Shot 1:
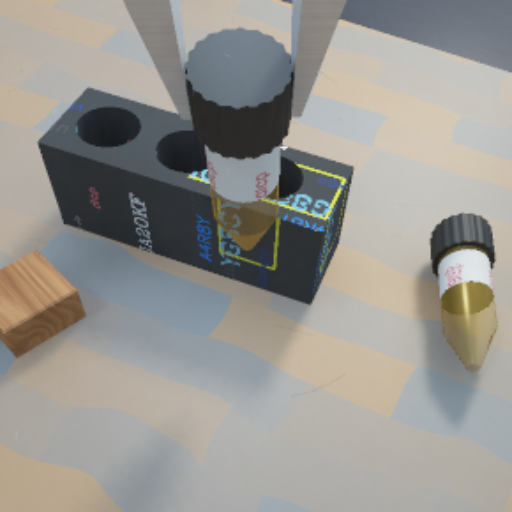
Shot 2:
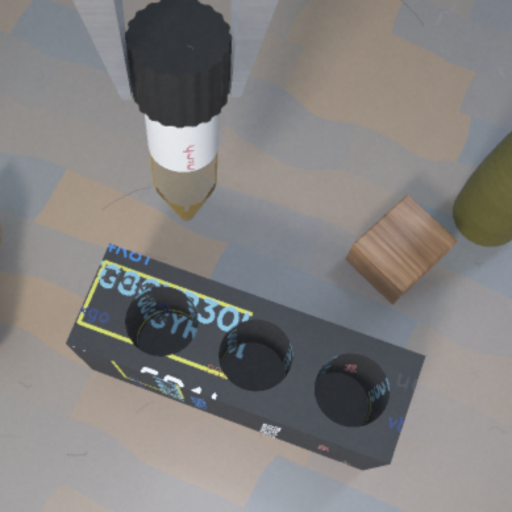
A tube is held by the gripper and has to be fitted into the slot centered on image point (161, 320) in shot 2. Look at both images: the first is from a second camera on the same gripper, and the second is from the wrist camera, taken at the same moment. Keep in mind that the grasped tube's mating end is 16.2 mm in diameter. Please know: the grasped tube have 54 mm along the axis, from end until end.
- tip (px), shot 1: [247, 244]
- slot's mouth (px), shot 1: [270, 176]
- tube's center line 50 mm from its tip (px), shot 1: [240, 86]
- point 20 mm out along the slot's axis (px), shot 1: [274, 114]
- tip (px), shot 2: [186, 214]
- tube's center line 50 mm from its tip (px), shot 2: [179, 55]
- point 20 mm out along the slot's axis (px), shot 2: [152, 295]
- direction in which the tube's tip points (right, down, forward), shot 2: [-0.03, 0.34, 0.94]
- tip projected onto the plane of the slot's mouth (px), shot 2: [187, 217]
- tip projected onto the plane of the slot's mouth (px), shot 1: [247, 248]
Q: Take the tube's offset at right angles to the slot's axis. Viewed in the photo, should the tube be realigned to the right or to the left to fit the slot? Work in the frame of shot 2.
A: Left
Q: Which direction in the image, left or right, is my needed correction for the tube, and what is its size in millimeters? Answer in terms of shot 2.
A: Left, 13.1 mm
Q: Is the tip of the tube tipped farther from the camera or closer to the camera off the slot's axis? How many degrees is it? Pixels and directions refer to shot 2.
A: closer, 9°
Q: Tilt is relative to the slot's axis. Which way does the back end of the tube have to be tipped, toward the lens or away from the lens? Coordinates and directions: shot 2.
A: Toward the lens
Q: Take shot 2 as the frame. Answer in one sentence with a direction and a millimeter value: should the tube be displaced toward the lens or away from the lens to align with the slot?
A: It should be displaced 27.6 mm toward the lens.
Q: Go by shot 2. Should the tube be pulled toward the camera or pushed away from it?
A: pulled
